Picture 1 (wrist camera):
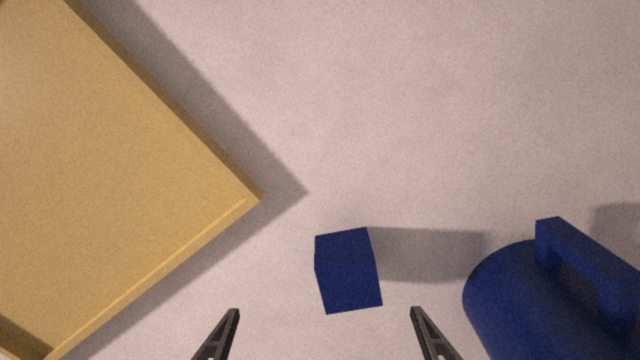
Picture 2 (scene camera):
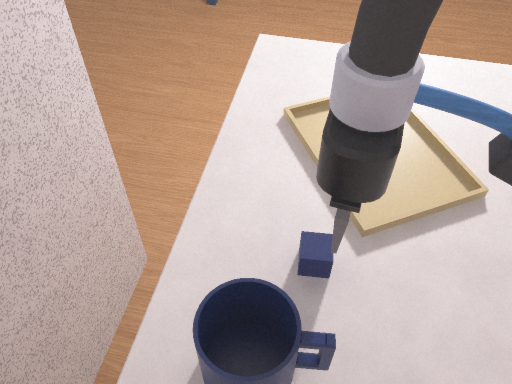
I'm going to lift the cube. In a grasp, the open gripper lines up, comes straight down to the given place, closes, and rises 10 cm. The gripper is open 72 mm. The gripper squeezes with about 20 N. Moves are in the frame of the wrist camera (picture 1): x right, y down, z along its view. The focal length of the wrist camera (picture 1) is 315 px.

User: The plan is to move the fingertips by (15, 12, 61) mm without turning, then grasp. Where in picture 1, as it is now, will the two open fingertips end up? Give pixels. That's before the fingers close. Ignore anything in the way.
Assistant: (288, 289) and (405, 288)

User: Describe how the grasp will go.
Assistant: A finger catches its edge, and pushes it aside.

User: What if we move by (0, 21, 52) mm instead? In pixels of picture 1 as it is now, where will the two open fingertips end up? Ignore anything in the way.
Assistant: (262, 311) and (384, 310)

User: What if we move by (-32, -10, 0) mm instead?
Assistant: (164, 288) and (334, 286)
